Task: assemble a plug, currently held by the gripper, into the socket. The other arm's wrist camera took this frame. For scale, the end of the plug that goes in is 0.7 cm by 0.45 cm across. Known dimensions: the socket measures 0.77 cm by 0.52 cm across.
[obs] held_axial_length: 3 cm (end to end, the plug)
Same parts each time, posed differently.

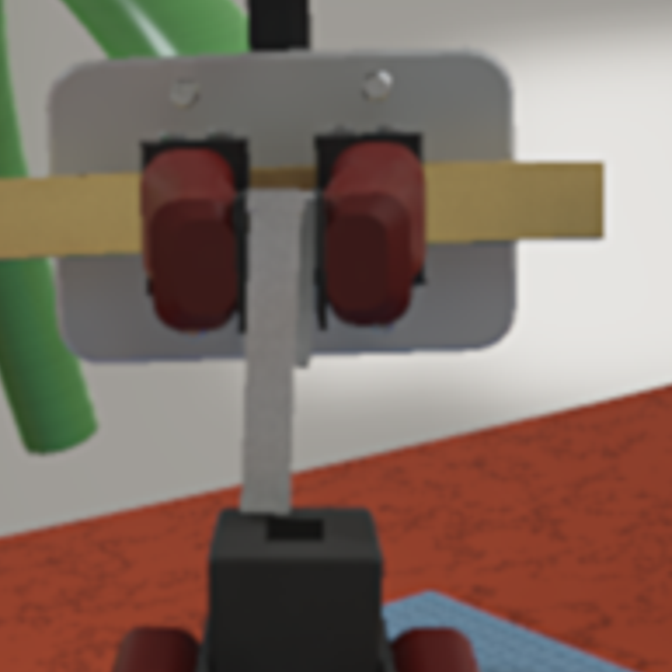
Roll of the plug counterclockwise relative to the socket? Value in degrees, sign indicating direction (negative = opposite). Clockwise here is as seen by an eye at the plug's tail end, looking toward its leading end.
0
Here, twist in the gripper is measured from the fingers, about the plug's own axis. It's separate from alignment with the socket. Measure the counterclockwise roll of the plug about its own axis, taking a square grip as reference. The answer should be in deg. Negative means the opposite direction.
0
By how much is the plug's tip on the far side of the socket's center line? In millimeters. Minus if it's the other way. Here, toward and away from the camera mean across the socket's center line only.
6.4
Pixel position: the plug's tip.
[265, 507]
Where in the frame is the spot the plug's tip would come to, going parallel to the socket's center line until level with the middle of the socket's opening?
[265, 511]
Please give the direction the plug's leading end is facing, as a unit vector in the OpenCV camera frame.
[-0.04, 1.00, 0.08]

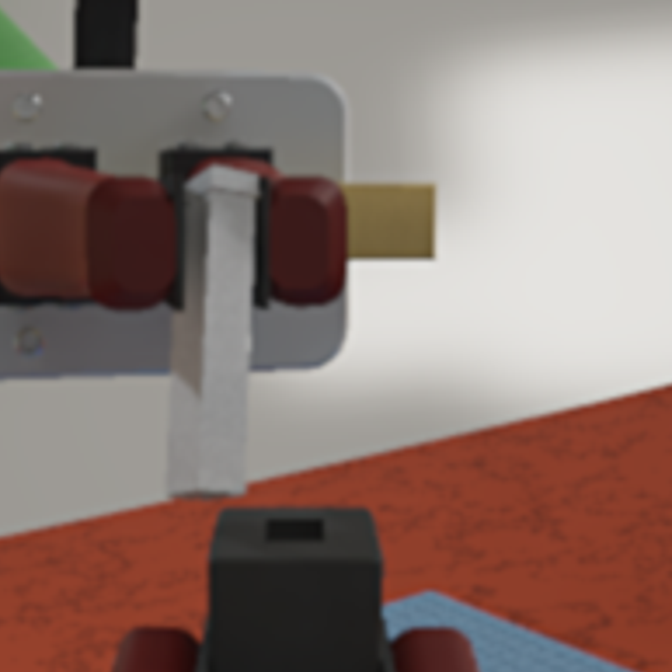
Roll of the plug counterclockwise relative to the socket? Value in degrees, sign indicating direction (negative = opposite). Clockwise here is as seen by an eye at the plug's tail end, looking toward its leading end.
30
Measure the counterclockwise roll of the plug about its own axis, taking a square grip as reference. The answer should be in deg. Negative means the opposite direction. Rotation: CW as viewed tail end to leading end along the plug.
18
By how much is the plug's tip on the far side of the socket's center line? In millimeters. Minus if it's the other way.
0.9
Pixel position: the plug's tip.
[204, 497]
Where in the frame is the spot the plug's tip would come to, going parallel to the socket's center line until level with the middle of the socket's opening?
[204, 528]
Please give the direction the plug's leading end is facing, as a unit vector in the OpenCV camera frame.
[-0.02, 0.98, -0.20]
